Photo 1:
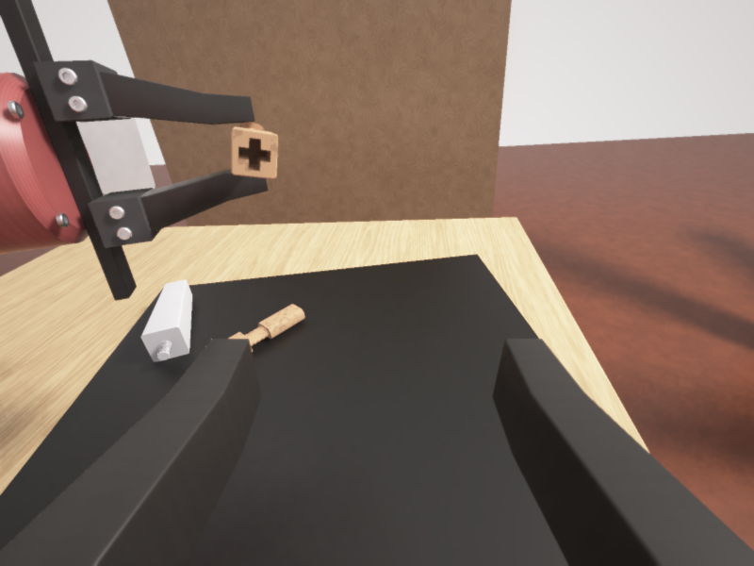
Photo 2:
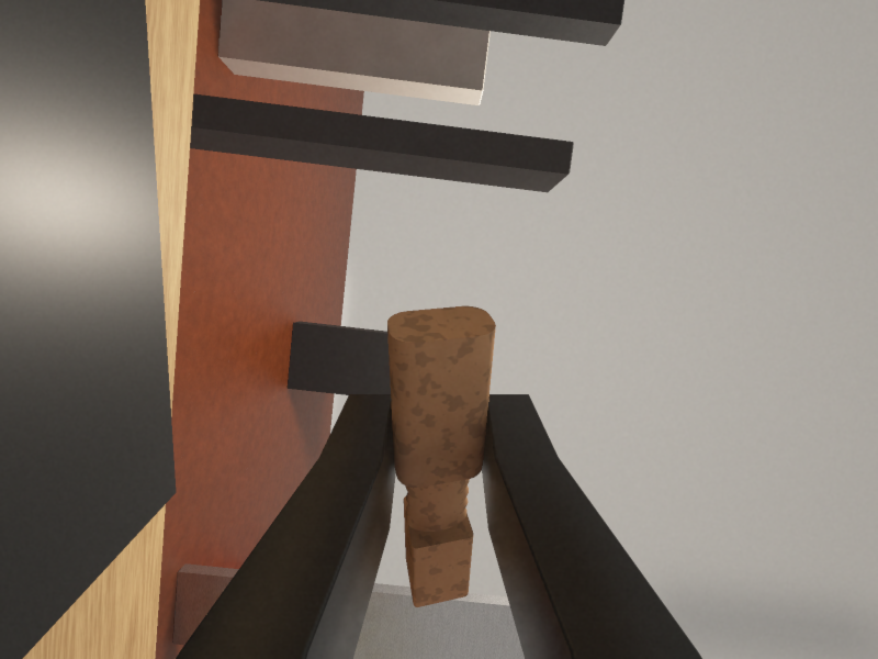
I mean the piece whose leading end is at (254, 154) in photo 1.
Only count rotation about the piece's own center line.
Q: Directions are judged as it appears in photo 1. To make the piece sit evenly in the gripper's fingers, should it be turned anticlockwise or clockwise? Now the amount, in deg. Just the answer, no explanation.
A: 13 deg anticlockwise

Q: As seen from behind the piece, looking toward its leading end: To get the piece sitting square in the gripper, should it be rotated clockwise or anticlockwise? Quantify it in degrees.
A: 13 deg clockwise

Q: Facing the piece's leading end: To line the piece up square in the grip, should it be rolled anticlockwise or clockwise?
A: anticlockwise

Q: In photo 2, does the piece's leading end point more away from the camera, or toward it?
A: away
